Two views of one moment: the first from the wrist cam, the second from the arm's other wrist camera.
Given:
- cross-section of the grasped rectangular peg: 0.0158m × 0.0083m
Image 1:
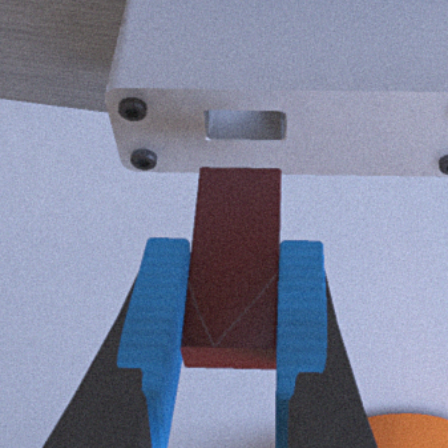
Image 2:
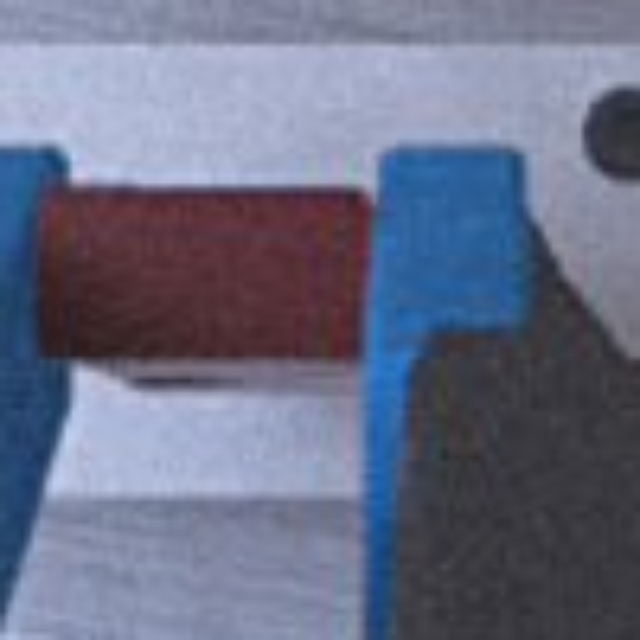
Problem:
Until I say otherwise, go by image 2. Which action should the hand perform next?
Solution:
It's lined up and straight, so slide it straight in.
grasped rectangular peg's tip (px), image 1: [241, 180]
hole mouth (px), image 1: [244, 126]
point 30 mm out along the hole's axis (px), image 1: [236, 252]
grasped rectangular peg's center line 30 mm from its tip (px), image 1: [232, 323]
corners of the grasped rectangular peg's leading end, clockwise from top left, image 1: [199, 166], [281, 168], [281, 193], [202, 192]
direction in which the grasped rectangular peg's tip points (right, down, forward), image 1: [0.03, -0.77, 0.64]
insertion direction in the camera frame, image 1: [0.03, -0.76, 0.64]
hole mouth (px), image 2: [259, 310]
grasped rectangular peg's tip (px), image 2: [246, 305]
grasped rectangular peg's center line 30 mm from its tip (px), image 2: [212, 278]
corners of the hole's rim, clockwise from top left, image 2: [122, 234], [398, 234], [397, 387], [121, 386]
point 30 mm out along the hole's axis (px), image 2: [229, 288]
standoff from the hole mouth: 14.0 mm
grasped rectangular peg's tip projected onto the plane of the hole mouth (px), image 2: [260, 315]
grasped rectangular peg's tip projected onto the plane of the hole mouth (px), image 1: [244, 125]
